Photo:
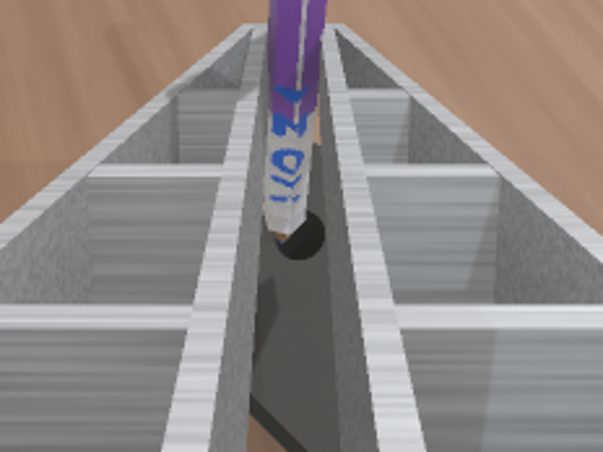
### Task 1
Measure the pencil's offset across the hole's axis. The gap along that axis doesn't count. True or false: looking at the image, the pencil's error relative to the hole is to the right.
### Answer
False
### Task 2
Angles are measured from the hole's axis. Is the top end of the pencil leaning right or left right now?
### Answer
Right
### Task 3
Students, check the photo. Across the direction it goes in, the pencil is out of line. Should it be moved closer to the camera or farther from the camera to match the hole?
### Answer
Farther
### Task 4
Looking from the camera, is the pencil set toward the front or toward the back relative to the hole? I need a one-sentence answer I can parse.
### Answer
It is set toward the front.
